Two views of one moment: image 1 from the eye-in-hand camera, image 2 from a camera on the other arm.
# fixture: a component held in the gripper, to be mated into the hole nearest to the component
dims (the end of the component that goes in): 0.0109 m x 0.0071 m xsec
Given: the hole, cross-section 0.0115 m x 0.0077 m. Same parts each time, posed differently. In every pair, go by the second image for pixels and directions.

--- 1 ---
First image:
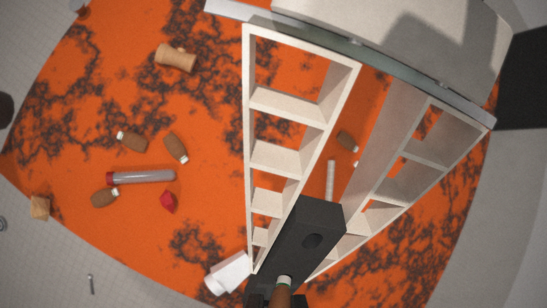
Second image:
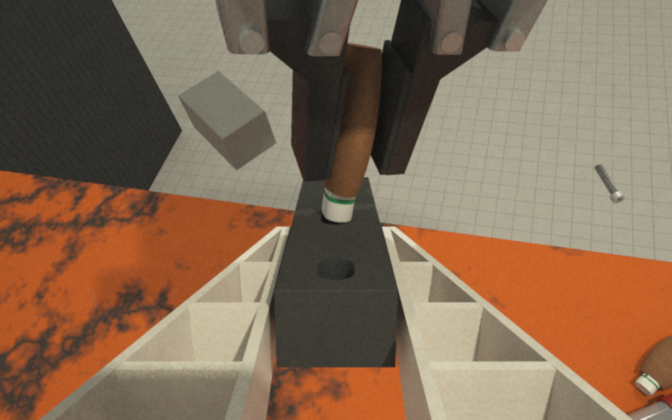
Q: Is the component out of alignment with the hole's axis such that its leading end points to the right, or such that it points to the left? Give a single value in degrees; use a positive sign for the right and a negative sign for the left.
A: -8
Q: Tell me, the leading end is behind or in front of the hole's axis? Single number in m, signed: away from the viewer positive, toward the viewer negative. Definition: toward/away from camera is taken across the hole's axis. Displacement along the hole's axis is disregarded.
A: 0.0000
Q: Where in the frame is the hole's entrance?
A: [335, 218]
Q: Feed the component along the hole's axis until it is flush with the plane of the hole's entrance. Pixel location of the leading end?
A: [336, 218]
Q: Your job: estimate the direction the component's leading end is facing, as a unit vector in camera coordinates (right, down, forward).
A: [-0.14, 0.94, 0.31]
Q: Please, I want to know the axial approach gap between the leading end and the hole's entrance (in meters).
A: 0.0008 m

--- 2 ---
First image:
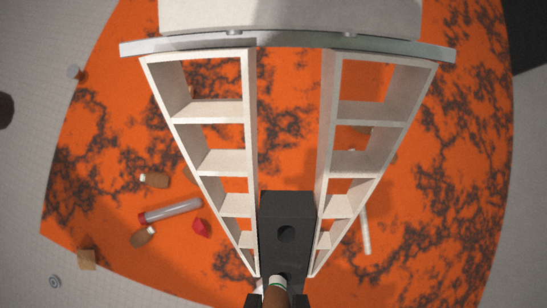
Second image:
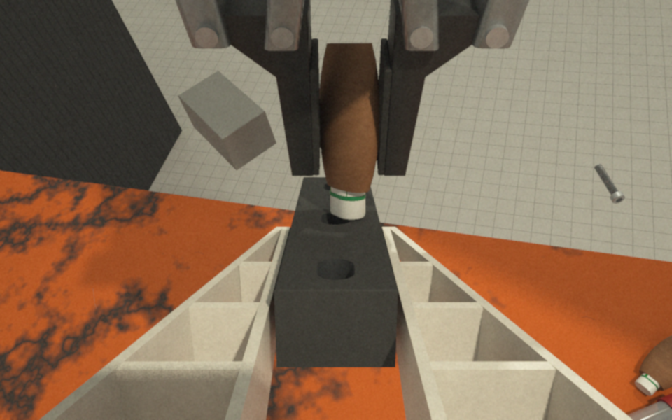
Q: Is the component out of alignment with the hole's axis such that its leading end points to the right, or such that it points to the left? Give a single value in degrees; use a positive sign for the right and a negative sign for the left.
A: 0
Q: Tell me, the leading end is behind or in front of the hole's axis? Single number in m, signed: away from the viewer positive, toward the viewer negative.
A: 0.0008
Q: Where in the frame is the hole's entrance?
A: [335, 218]
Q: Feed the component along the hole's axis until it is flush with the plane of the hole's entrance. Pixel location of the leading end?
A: [347, 217]
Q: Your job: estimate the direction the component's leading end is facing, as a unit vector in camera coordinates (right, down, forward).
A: [0.00, 0.96, 0.27]
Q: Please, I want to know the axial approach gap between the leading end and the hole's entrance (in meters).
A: 0.0009 m
